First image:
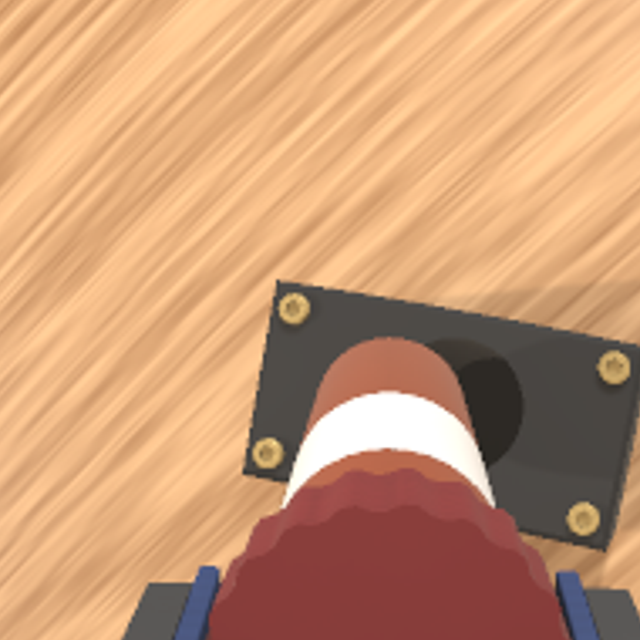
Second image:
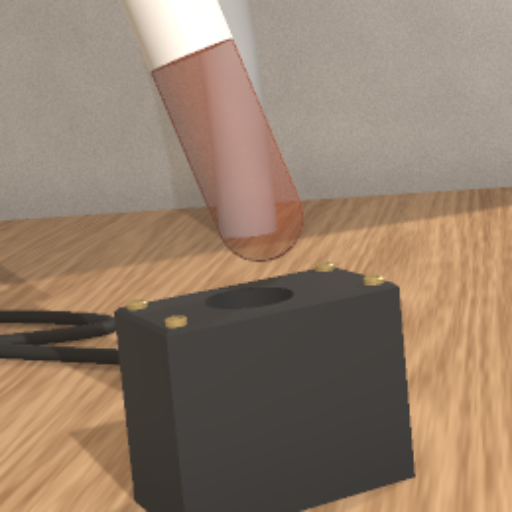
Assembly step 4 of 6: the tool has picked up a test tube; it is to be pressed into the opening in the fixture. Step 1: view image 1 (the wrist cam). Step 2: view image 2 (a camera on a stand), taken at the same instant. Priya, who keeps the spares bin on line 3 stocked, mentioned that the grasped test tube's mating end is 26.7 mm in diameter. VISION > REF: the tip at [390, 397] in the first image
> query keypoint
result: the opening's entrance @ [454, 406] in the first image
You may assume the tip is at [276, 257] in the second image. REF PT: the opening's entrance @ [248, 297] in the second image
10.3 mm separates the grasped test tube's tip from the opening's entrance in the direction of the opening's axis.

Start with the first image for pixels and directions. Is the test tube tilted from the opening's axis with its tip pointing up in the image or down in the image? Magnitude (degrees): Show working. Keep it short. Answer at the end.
Tip at [390, 397]
50 mm back along its center line: [389, 460]
If it were straight, that would be at [319, 386]
The difference has a component of 73.5 px down in the image
At about 6.62 px/mm, that's 73.5 / 6.62 = 11.1 mm
Its tail end leans asin(11.1 / 50) = 13° that way, so its tip points up in the image
Answer: Up, 13°

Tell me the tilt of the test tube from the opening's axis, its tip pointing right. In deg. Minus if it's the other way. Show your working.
Tip at [390, 397]
50 mm back along its center line: [389, 460]
If it were straight, that would be at [319, 386]
The difference has a component of 66.1 px right
At about 6.46 px/mm, that's 66.1 / 6.46 = 10.2 mm
Its tail end leans asin(10.2 / 50) = 12° that way, so its tip points left
Answer: -12

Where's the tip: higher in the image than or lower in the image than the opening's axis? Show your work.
Tip at [390, 397], opening at [454, 406]
Gap along the axis ≈ 10.3 mm
Pushed straight in, it lands at [401, 399]
Its miss has a component of 7.7 px up in the image
Scale that way ≈ 5.06 px/mm
Offset = 7.7 / 5.06 = 1.5 mm
Answer: Higher

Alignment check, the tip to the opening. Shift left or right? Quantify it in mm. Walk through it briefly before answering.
Tip at [390, 397], opening at [454, 406]
Gap along the axis ≈ 10.3 mm
Pushed straight in, it lands at [401, 399]
Its miss has a component of 53.0 px left
Scale that way ≈ 5.01 px/mm
Offset = 53.0 / 5.01 = 10.6 mm
Answer: Right, 10.6 mm
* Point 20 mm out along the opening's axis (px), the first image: [436, 403]
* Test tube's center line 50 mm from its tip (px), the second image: [212, 104]
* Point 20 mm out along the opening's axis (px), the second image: [242, 231]
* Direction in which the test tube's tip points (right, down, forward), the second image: [0.38, 0.92, 0.05]
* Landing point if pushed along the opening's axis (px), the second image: [279, 291]
